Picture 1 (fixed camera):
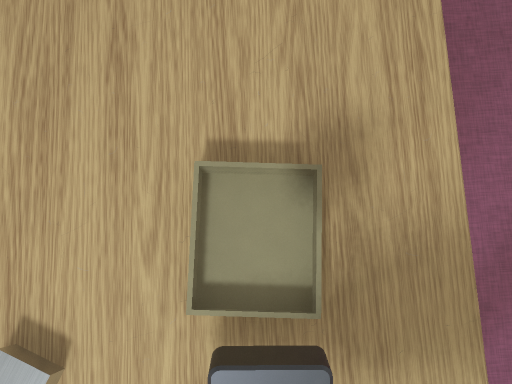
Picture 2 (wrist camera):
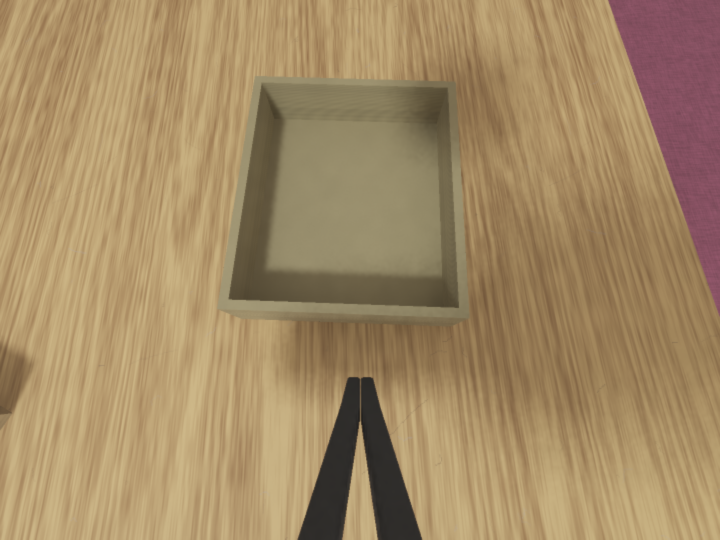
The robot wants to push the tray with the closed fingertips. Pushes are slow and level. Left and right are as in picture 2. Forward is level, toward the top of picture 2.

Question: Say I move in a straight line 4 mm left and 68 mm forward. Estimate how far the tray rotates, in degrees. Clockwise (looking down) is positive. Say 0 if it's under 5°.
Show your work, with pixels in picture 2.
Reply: The push goes from [360, 386] to [351, 235].
In picture 2, it goes mostly up.
The center of mass is at [350, 202].
The push's line passes through the center of mass.
Pushing up, through the center of mass, slides it with almost no turn.
Answer: 0
